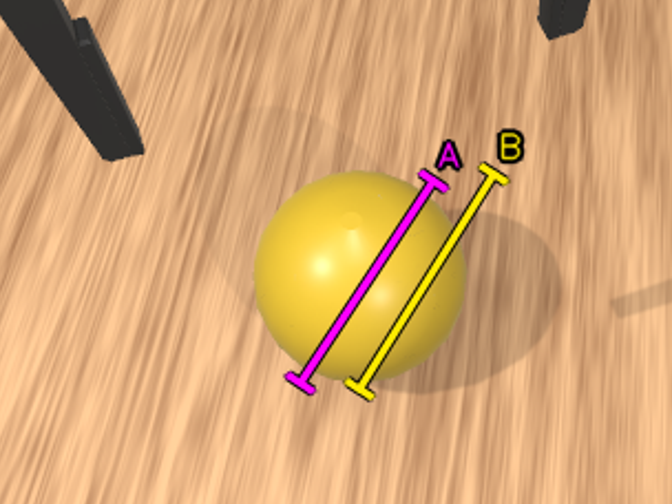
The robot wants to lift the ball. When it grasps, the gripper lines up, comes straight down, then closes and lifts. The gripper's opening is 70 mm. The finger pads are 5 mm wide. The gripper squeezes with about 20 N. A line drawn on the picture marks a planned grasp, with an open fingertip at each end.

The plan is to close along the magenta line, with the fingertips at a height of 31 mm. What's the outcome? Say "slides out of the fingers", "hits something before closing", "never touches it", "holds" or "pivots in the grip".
holds
